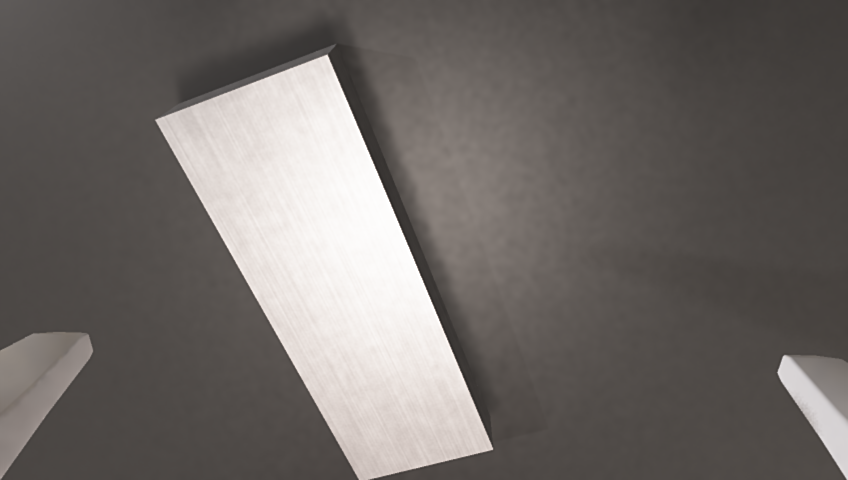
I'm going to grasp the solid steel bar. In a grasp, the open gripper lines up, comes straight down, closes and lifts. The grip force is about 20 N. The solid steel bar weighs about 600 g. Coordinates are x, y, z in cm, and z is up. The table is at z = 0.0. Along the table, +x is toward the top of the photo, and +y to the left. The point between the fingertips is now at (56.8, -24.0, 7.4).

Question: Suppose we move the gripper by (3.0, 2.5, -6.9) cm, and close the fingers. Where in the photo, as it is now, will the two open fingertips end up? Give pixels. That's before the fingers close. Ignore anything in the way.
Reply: (101, 63) and (562, 74)

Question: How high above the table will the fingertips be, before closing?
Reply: 0.5 cm

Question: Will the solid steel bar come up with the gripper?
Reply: No

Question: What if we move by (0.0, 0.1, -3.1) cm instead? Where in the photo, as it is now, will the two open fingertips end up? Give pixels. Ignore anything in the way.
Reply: (161, 250) and (699, 266)

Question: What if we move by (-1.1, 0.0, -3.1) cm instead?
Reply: (178, 297) and (694, 313)

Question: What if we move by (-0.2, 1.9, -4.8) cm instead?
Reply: (115, 221) and (590, 234)

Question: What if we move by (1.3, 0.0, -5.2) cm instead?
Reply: (194, 154) and (684, 167)

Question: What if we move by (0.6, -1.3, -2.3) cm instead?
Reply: (213, 242) and (799, 259)

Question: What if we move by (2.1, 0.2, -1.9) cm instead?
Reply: (106, 174) and (748, 191)

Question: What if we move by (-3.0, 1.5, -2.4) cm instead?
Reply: (114, 385) and (620, 401)

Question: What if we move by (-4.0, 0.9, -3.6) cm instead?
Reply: (171, 386) and (626, 401)
